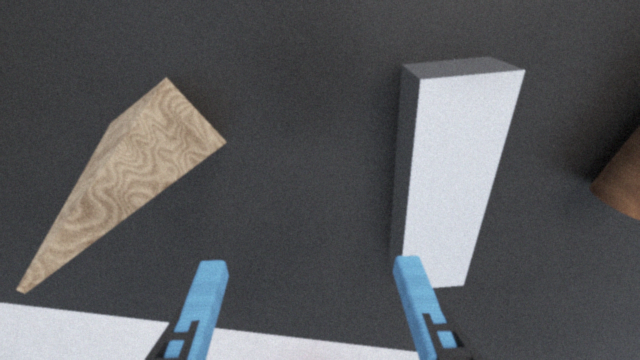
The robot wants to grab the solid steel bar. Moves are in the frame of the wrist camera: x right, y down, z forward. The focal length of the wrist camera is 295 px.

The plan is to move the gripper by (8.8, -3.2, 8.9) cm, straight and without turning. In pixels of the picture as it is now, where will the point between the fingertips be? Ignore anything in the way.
(442, 182)

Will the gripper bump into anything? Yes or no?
Yes

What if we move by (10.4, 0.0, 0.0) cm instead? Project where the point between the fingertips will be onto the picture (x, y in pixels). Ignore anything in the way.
(577, 266)

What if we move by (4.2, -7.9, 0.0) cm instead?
(418, 63)

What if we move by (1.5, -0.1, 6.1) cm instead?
(339, 234)

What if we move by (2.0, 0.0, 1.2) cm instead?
(357, 258)
